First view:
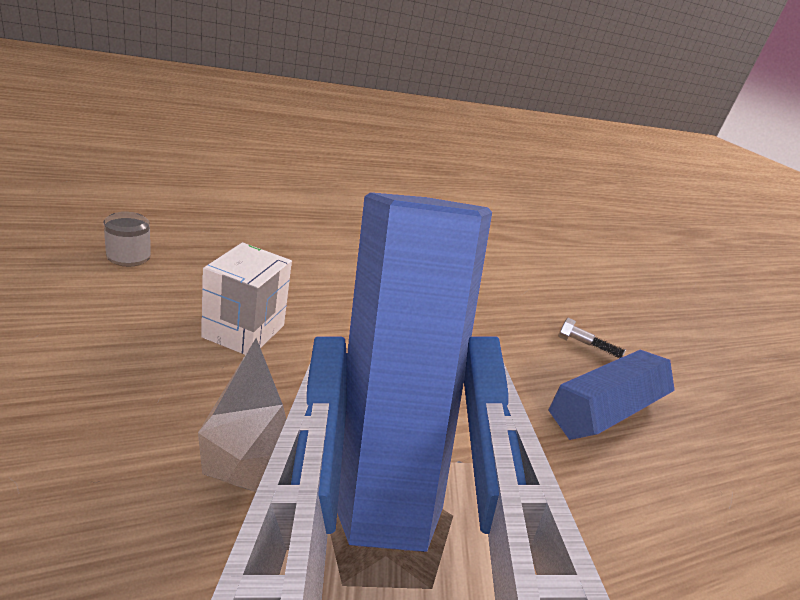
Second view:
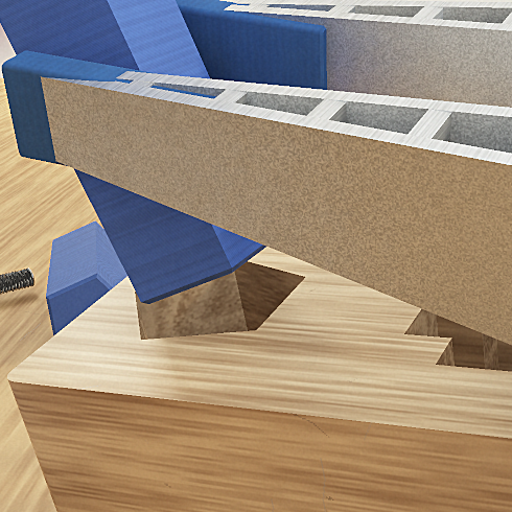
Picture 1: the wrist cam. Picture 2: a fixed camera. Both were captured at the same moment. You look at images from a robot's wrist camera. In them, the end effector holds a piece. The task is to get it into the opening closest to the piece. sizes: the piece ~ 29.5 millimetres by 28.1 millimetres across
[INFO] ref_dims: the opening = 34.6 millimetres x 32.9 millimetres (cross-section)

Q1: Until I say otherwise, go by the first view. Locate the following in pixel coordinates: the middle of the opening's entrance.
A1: (388, 532)

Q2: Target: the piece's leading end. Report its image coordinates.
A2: (387, 517)

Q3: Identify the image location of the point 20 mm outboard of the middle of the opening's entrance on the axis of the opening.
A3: (391, 480)

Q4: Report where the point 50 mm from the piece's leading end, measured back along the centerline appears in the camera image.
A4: (413, 331)

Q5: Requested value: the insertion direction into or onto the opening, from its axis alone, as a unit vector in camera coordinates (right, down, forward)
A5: [-0.05, 0.85, 0.53]

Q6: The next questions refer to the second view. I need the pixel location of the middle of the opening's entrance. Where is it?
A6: (214, 297)

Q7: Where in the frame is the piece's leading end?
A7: (206, 270)

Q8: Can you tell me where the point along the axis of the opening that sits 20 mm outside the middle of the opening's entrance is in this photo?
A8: (191, 200)

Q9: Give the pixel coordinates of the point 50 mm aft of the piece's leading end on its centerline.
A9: (81, 10)

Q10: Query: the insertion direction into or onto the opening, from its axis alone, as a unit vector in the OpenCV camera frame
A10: [0.11, 0.85, 0.52]

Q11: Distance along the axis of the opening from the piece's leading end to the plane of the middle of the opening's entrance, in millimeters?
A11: 6.0 mm

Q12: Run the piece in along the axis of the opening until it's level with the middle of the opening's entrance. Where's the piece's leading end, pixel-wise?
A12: (212, 299)

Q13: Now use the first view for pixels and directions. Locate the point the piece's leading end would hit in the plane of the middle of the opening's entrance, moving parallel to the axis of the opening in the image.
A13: (386, 532)

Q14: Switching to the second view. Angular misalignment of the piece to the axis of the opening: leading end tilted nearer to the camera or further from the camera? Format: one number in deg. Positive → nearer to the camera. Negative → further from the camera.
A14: 14

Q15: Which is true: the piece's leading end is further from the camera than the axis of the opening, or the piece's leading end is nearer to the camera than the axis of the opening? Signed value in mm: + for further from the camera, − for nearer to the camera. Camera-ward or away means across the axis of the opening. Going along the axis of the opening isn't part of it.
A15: -0.5

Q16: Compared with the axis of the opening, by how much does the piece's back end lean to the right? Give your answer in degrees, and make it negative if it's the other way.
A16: -12

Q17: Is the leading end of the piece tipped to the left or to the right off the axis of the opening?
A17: right
